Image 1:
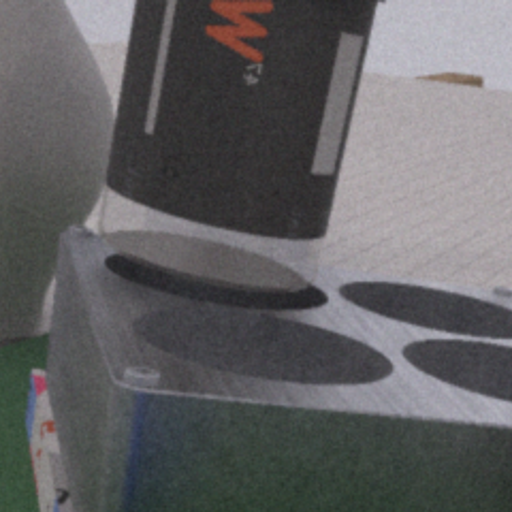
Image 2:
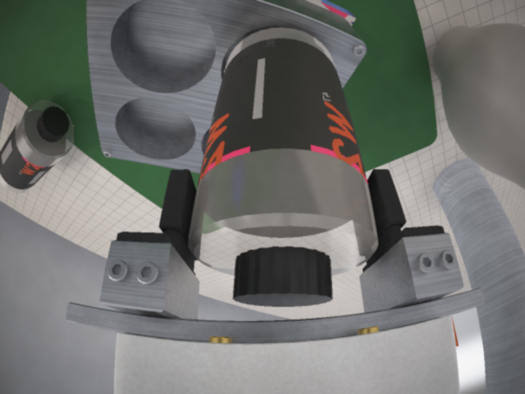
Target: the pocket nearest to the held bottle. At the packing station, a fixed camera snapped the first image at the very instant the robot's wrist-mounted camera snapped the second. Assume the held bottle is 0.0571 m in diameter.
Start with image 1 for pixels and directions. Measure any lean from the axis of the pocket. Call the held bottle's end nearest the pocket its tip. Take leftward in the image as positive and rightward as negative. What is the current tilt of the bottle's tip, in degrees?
3°
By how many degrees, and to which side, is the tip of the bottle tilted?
3° to the left
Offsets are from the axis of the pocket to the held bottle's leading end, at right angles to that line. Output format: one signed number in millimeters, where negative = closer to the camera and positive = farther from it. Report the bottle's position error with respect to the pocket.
0.9
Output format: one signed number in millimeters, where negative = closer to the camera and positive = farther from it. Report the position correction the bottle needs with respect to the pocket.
-0.9
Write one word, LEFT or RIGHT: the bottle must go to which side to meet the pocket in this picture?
RIGHT
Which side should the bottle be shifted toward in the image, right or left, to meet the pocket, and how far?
Right, 3.5 mm
